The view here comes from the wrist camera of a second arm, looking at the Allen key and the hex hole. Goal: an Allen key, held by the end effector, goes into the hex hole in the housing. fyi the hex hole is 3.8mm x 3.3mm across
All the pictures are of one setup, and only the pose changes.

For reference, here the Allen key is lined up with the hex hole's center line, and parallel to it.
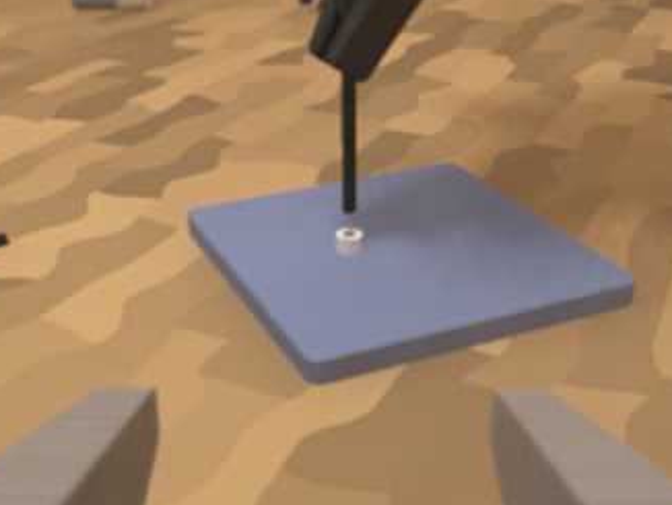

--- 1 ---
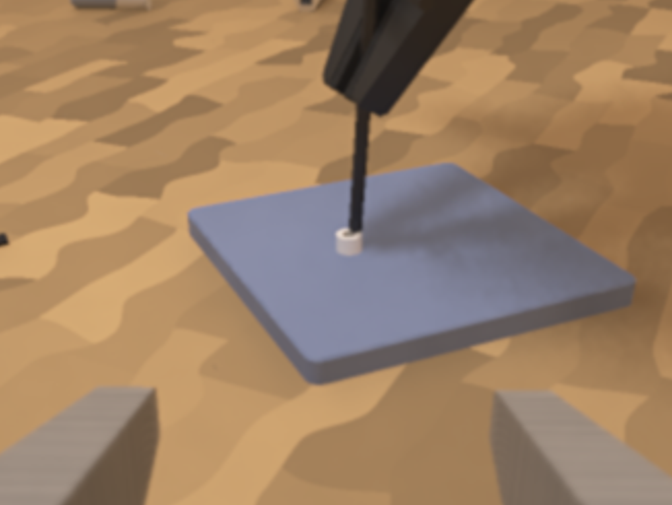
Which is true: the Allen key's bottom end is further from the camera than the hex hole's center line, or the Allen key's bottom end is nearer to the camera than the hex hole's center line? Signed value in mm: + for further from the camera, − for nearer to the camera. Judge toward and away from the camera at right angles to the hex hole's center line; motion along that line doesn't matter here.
1
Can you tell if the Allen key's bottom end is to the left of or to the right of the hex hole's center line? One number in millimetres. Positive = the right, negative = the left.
1
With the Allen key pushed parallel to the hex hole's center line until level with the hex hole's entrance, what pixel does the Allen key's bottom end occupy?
x=355, y=233

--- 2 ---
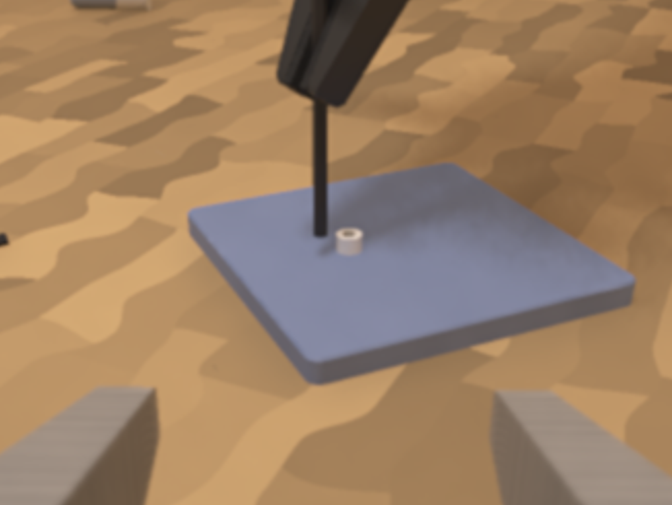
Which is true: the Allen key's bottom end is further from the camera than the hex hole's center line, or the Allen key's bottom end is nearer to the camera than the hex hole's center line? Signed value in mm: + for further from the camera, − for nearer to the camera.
-3
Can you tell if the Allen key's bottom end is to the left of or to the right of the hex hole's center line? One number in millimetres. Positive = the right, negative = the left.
-7
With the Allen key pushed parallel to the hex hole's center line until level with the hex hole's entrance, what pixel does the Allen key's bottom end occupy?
x=320, y=240

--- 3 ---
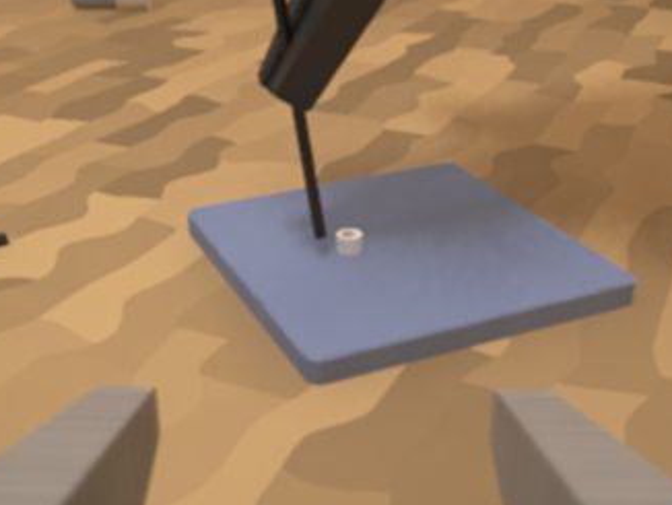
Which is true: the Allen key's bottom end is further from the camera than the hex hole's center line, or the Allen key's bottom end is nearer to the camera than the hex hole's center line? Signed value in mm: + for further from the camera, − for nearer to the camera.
-3
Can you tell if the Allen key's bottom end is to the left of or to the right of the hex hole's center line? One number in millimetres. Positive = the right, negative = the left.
-7
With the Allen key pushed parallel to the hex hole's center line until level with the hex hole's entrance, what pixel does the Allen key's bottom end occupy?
x=320, y=239

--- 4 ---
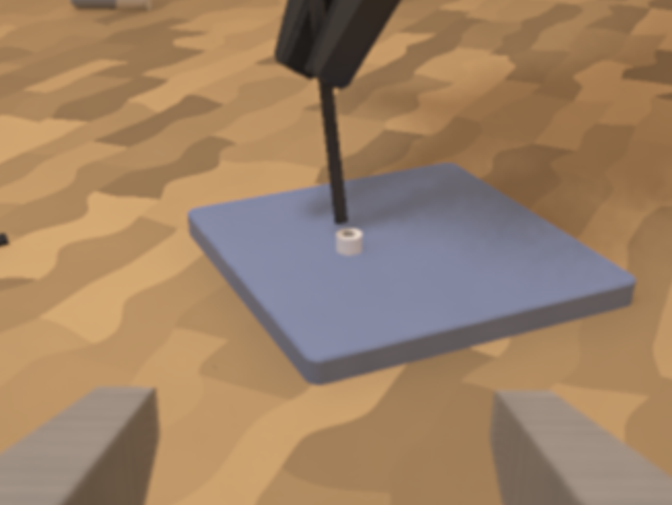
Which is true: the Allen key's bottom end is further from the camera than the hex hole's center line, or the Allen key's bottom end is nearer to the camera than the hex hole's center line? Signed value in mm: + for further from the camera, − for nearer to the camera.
-1
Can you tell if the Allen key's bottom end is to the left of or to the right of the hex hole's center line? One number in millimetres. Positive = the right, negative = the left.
-2
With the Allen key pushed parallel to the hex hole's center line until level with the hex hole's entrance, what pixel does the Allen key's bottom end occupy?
x=341, y=235

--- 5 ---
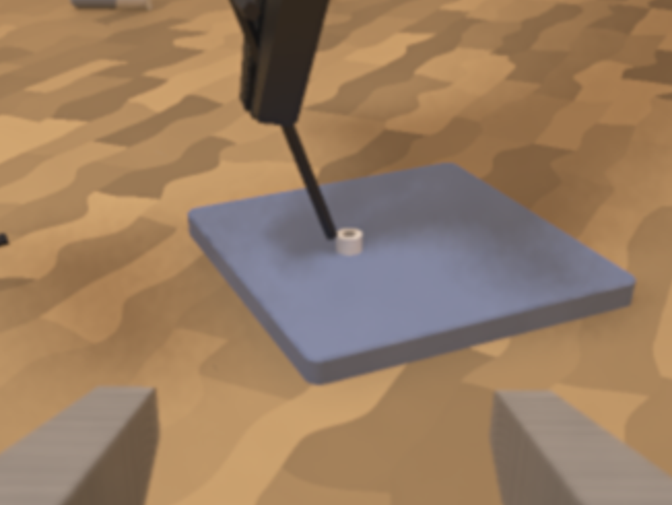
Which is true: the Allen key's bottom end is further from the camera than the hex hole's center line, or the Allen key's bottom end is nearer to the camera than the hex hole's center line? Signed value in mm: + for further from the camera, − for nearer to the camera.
-3
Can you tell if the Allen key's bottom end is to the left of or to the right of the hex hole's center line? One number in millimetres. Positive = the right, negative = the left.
-4
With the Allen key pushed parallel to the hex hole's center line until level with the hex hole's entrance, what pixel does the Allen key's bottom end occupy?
x=332, y=239

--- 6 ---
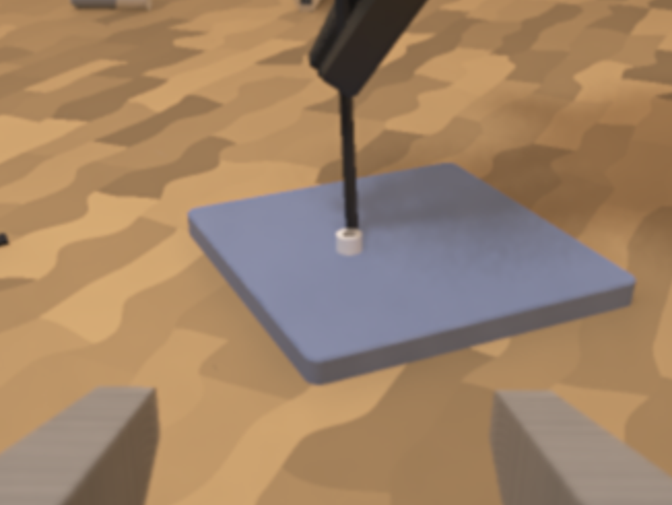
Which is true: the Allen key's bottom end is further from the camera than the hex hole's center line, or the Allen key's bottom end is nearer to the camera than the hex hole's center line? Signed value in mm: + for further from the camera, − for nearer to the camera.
-1
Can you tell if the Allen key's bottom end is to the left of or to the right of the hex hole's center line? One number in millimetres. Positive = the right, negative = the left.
1
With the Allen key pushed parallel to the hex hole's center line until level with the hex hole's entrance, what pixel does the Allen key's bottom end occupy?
x=352, y=235

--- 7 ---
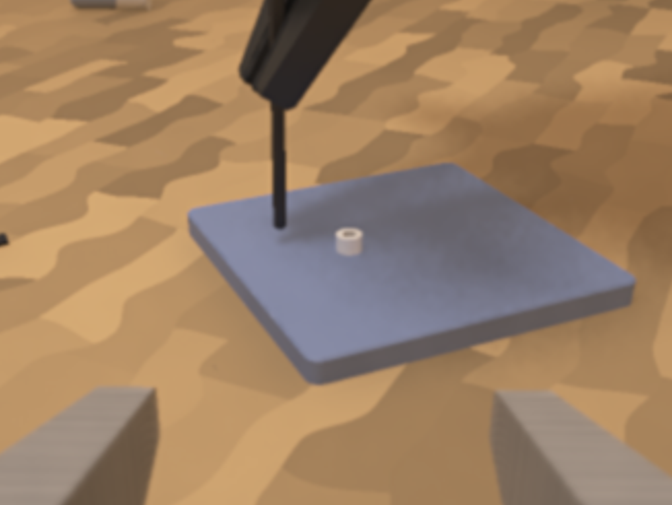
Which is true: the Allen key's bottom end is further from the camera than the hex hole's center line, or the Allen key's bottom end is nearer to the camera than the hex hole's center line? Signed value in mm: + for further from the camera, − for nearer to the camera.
5
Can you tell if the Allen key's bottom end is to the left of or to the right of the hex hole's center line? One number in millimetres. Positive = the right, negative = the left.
-17
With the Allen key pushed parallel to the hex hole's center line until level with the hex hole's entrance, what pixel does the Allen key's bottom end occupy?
x=280, y=228
